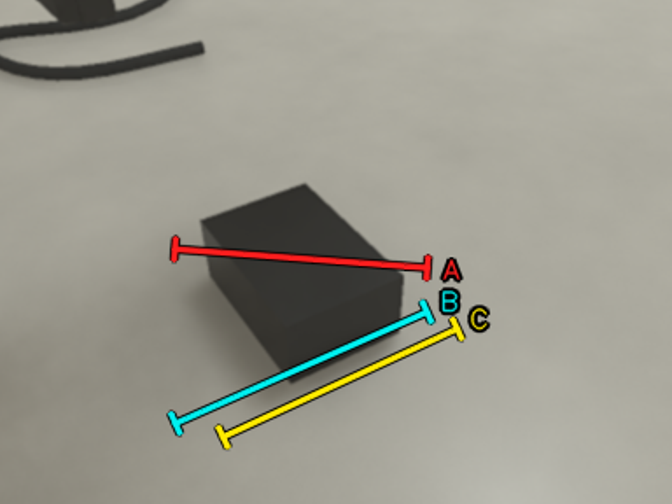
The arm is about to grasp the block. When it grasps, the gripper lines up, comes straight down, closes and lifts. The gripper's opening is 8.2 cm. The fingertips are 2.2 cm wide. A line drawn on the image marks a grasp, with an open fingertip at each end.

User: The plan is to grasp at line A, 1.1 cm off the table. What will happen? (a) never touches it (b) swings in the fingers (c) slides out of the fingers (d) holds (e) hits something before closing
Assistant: d
